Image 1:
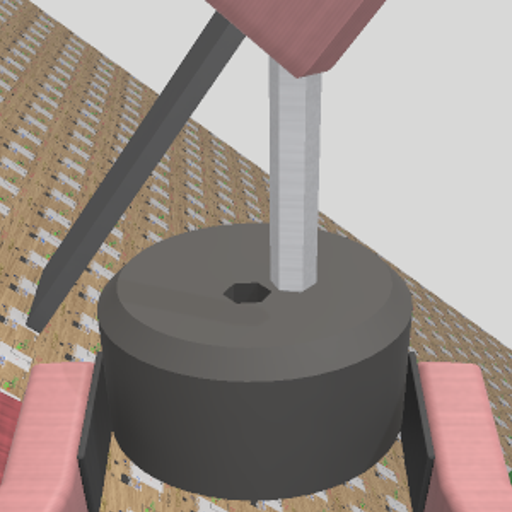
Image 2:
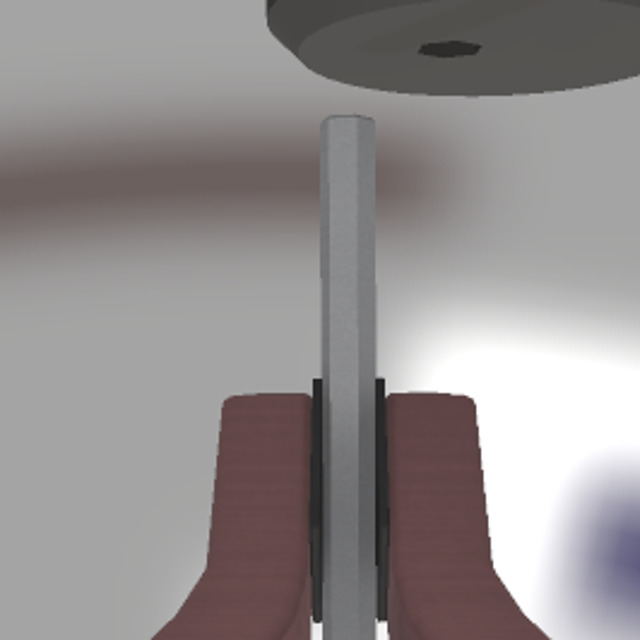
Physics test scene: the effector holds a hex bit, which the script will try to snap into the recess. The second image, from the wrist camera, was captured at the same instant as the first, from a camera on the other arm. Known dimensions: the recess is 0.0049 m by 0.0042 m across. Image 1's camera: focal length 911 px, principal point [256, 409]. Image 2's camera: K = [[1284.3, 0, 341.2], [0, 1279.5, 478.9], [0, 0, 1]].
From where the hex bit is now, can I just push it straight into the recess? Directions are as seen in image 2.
No. Roll the hex bit 13° counterclockwise, as seen from its rear end. Move the hex bit 7.4 mm right and 2.7 mm toward the camera. Then push it straight in.
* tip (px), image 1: [293, 283]
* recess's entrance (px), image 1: [247, 292]
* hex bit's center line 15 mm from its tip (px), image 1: [294, 117]
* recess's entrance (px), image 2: [449, 49]
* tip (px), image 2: [347, 119]
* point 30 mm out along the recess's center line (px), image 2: [448, 470]
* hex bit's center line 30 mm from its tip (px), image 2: [349, 523]
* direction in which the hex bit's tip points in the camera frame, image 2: [0.00, -1.00, -0.08]
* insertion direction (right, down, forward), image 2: [0.00, -1.00, -0.08]
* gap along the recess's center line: 4.2 mm
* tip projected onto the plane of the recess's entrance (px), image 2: [347, 60]
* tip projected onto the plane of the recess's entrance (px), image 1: [292, 324]
